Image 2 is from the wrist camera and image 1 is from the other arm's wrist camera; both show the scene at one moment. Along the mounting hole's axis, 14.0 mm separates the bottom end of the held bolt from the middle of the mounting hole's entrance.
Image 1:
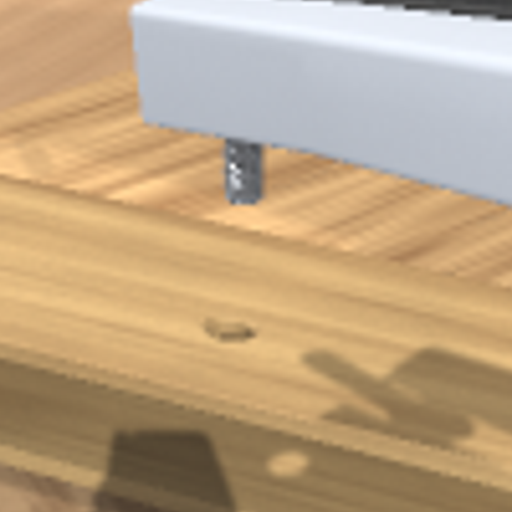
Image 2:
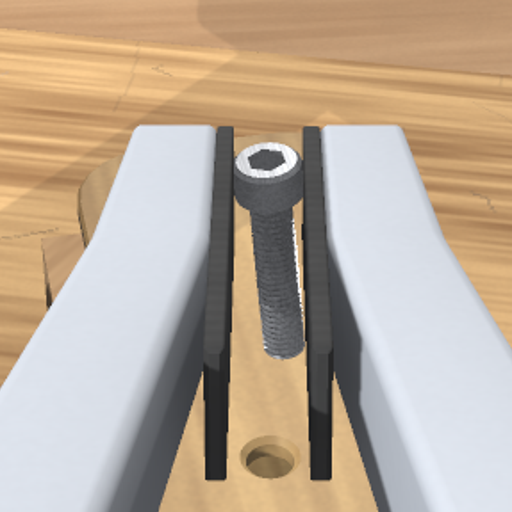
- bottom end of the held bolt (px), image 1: [244, 197]
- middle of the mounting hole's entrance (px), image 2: [270, 456]
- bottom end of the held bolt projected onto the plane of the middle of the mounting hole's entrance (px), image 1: [239, 322]
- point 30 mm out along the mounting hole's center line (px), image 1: [242, 47]
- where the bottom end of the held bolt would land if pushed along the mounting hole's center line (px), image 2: [283, 456]
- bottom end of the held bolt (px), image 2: [284, 346]
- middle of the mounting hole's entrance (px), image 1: [231, 327]

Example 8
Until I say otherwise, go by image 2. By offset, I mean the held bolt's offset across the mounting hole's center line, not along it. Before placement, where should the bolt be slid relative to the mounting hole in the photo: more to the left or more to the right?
It should be slid more to the left.
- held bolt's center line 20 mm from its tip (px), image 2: [267, 173]

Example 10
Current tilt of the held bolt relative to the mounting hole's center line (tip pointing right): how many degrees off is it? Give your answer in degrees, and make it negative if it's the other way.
4.5

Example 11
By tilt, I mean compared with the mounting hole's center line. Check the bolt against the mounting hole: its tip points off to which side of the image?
Right
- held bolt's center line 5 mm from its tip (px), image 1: [243, 151]
